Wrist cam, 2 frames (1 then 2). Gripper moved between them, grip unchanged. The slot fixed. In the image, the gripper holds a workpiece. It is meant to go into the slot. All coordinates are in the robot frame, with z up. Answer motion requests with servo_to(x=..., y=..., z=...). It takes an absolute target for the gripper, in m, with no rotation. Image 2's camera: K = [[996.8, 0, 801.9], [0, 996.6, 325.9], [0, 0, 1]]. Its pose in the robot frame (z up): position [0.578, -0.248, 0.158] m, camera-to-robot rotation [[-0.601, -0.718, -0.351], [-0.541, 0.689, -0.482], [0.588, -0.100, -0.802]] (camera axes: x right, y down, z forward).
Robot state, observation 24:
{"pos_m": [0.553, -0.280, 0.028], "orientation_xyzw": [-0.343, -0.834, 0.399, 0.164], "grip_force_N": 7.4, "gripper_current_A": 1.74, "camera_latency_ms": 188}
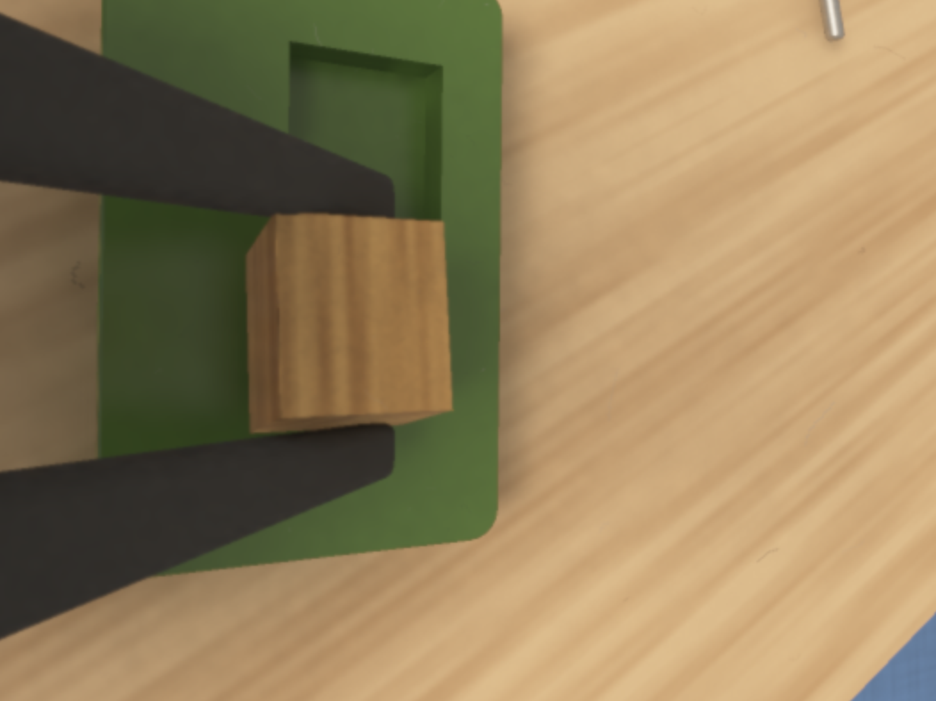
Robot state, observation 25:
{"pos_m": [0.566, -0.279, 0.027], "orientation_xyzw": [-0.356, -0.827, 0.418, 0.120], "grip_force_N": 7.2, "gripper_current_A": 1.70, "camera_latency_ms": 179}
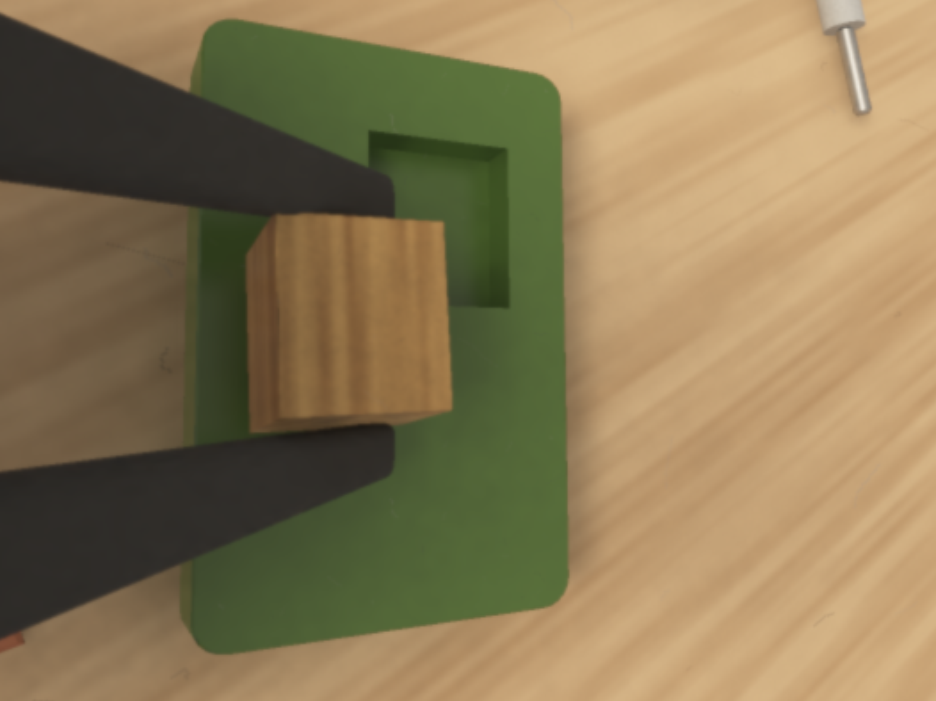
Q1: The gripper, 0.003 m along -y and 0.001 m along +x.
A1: servo_to(x=0.567, y=-0.282, z=0.027)

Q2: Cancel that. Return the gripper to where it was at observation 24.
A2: servo_to(x=0.553, y=-0.280, z=0.028)
